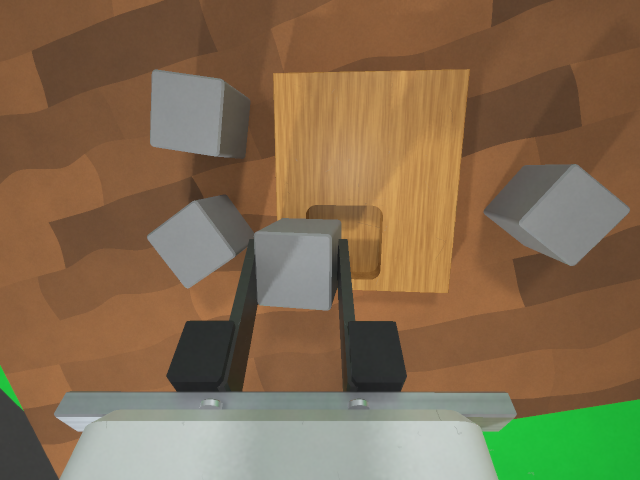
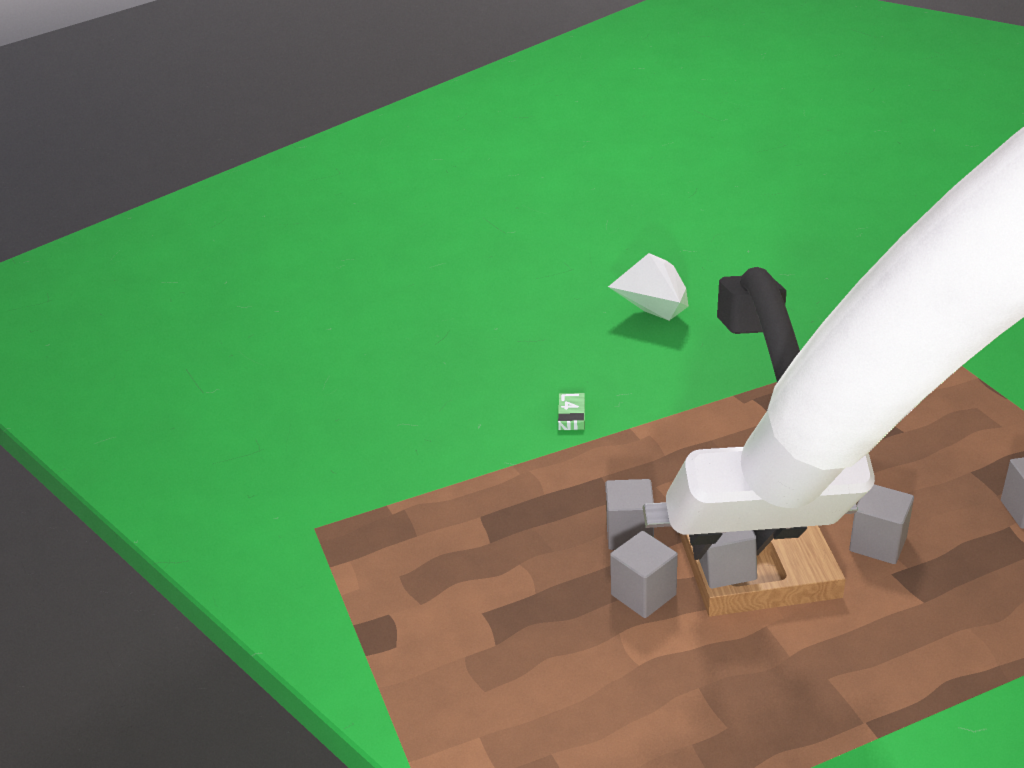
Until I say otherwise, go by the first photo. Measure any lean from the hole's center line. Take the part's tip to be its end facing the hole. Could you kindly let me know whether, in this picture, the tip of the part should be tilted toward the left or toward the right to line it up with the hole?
The tip should be tilted toward the left.
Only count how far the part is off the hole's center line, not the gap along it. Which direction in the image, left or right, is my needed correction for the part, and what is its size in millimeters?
Right, 15 mm
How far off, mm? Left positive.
15 mm
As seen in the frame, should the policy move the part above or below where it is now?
Above
